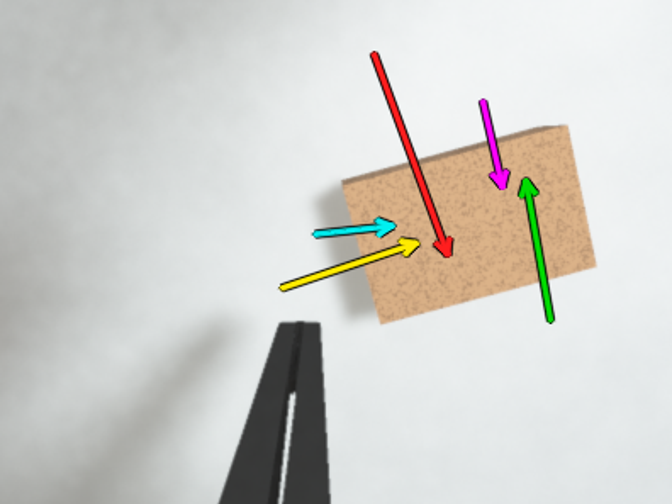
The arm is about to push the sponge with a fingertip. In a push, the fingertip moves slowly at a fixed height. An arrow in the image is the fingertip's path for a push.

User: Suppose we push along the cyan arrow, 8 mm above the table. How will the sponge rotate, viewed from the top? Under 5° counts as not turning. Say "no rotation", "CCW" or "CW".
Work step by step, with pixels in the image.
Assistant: The push goes from [315, 234] to [392, 226].
In the image, it goes mostly right.
The center of mass is at [462, 221].
The push's line passes through the center of mass.
Pushing right, through the center of mass, slides it with almost no turn.
Answer: no rotation
